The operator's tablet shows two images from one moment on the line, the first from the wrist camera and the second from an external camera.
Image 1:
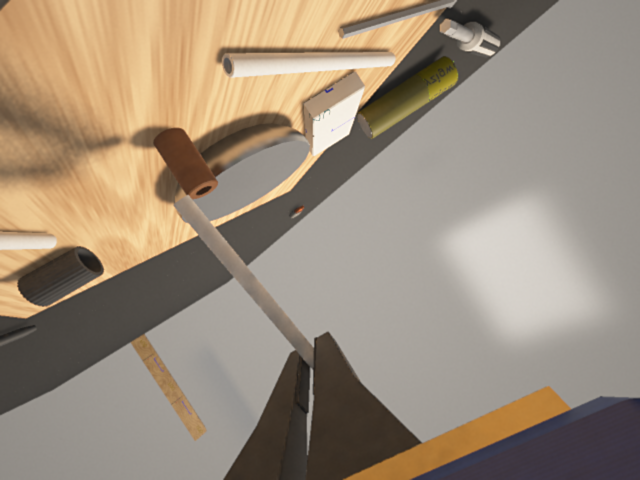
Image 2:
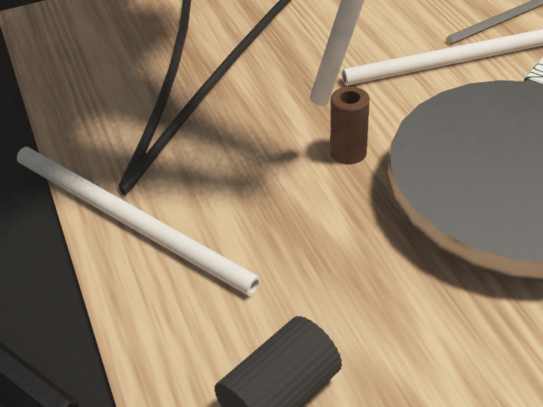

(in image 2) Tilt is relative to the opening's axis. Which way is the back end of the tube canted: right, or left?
It's canted right.
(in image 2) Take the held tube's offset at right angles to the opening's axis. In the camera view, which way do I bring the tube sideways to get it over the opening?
To the right
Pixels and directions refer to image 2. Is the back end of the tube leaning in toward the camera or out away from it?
toward
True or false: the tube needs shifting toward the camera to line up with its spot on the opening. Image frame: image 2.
False
